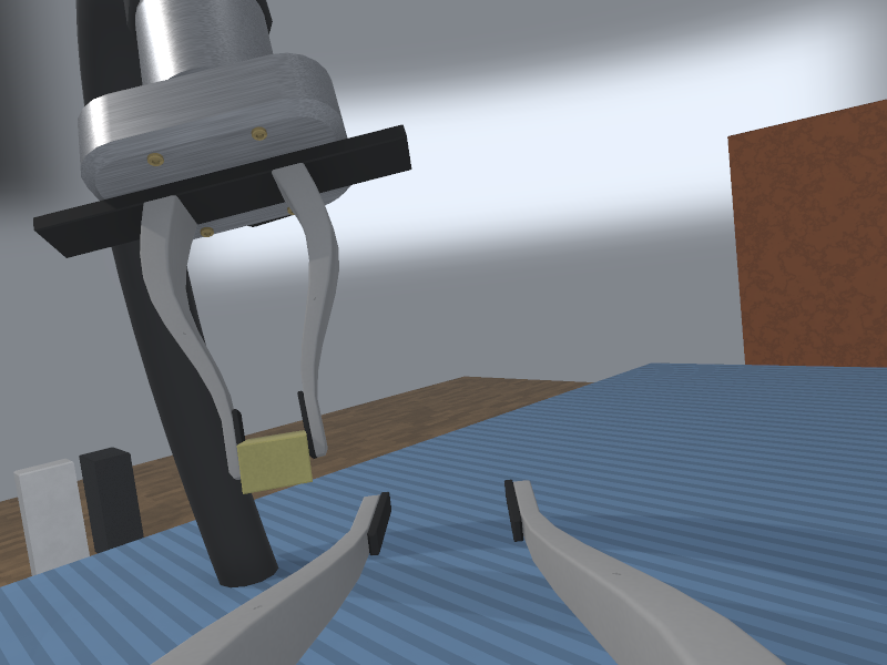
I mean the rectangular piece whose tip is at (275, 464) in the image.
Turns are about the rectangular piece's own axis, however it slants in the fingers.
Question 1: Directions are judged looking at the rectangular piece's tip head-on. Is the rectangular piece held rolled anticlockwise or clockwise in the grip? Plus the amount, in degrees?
Clockwise, 7°
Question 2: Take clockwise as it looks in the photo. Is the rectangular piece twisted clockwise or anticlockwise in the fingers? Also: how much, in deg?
Clockwise, 7°
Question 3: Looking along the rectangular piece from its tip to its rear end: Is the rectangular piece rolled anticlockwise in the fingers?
No
